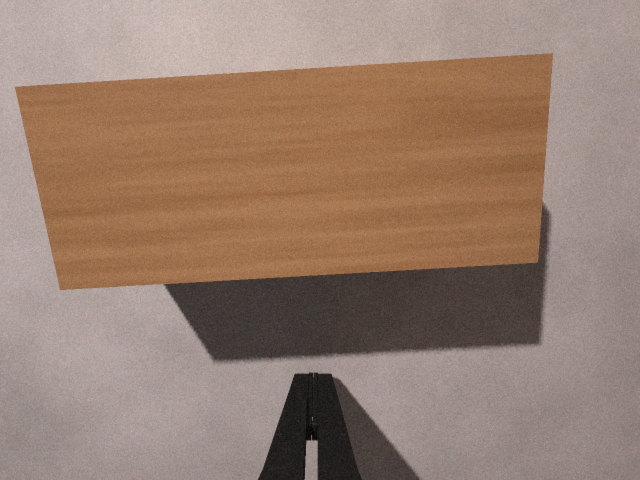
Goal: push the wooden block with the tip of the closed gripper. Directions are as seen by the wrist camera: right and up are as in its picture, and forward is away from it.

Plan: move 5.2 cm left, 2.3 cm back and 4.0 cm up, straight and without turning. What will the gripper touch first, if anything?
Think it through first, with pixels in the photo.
Path of the gripper's tip: [313, 379] to [176, 300]
Height above the table: 0.4 cm to 1.9 cm
Nothing is in the way.
Answer: Nothing
